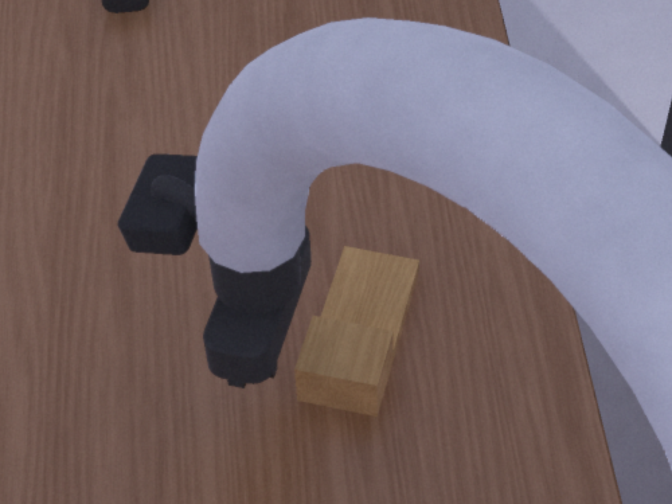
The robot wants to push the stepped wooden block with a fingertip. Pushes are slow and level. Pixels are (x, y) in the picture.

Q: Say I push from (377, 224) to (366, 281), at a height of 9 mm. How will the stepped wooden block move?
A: It slides along with almost no turn.
